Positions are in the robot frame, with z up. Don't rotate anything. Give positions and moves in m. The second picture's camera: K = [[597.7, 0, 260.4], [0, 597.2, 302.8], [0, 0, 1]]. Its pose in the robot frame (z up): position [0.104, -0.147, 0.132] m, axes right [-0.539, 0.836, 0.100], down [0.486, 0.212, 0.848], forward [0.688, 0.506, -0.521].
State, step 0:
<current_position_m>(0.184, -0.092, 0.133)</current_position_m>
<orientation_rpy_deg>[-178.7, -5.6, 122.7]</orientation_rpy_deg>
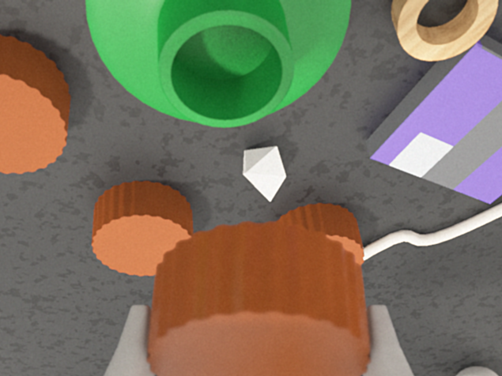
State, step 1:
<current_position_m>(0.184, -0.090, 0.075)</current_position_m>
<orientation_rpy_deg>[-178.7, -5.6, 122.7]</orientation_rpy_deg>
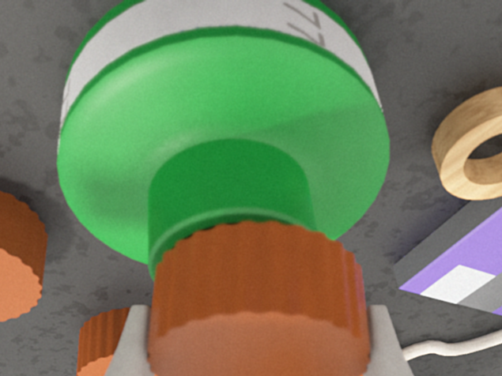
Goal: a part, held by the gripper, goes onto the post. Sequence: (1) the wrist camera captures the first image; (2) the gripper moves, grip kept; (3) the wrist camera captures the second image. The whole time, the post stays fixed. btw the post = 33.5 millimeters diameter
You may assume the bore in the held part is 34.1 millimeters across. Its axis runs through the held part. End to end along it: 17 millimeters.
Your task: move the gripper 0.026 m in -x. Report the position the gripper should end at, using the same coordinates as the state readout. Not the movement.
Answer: (0.158, -0.090, 0.075)
